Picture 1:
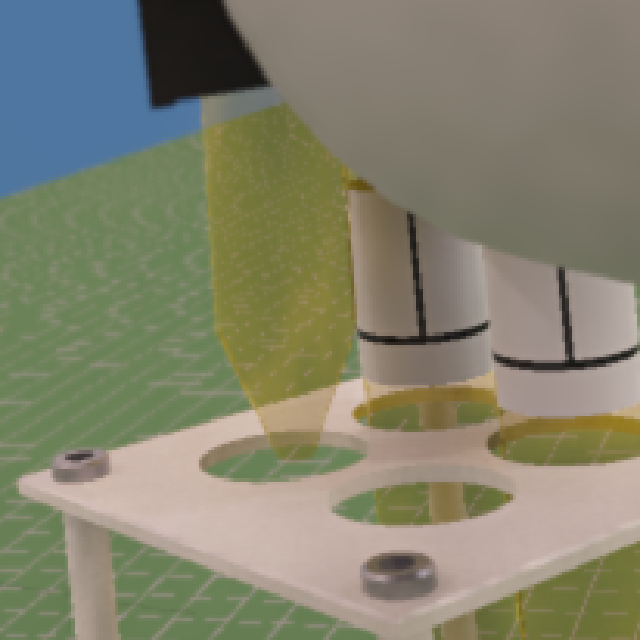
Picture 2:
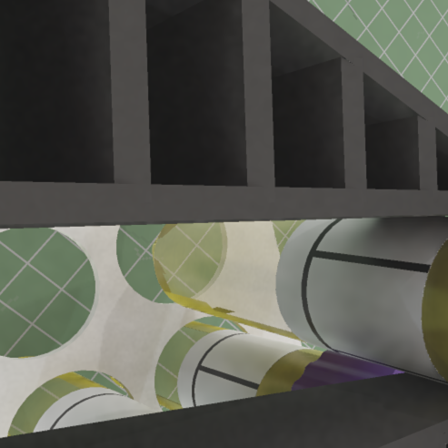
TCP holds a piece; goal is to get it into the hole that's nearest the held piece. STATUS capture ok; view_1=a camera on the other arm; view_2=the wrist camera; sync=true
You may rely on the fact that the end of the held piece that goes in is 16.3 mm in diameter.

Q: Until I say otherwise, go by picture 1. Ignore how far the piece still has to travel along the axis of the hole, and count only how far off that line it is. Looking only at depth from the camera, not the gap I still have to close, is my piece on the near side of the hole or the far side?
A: It's on the near side.
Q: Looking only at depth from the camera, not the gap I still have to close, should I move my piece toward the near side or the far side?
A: Toward the far side.
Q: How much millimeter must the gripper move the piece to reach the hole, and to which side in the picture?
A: 1.3 mm to the left
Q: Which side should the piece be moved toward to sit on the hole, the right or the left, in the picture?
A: left
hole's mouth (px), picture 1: [283, 455]
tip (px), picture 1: [295, 456]
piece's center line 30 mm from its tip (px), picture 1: [277, 194]
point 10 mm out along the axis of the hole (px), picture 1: [275, 368]
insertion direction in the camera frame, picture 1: [0.10, 0.99, -0.02]
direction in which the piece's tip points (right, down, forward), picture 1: [0.07, 1.00, -0.03]
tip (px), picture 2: [163, 249]
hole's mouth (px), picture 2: [174, 245]
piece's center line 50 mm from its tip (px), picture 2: [348, 281]
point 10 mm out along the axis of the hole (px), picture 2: [202, 247]
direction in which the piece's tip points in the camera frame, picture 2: [-0.66, -0.04, 0.75]
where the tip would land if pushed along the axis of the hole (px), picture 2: [162, 249]
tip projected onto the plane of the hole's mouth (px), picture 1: [295, 458]
